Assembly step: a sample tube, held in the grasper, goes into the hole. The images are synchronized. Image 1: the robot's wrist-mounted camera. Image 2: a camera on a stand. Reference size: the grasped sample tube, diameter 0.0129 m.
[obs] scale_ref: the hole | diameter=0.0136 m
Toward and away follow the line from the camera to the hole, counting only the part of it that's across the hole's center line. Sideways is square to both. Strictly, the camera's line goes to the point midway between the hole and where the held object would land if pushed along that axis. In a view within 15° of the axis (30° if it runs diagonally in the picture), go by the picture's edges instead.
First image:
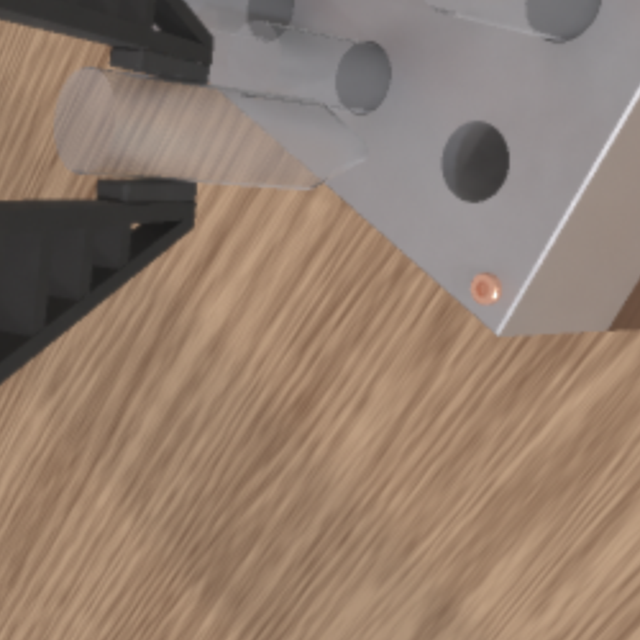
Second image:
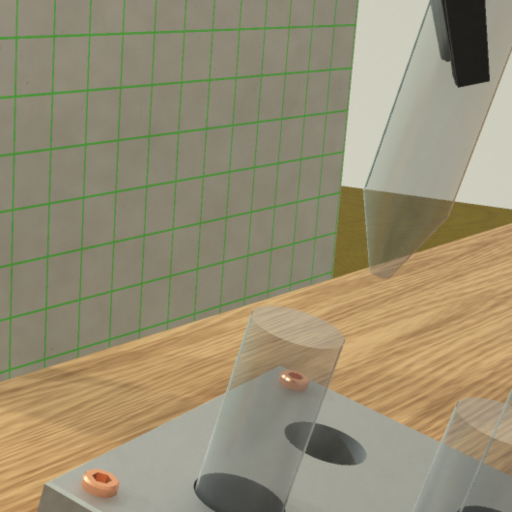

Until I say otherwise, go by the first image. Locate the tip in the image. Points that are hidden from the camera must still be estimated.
(360,150)
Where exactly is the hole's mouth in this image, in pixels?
(474,161)
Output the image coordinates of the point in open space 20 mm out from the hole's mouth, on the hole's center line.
(396,153)
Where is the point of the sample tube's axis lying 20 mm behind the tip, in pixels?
(263,139)
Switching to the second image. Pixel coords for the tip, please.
(379,274)
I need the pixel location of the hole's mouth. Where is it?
(325,443)
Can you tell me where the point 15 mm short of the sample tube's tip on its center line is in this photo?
(413,181)
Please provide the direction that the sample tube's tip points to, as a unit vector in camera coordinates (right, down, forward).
[-0.22, 0.88, 0.42]
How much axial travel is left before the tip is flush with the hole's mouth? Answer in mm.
29.5 mm
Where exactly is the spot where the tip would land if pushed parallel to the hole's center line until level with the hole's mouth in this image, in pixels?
(319,440)
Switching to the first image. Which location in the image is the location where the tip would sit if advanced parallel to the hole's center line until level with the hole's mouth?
(479,163)
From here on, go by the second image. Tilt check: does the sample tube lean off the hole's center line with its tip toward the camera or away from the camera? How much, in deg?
0.0°
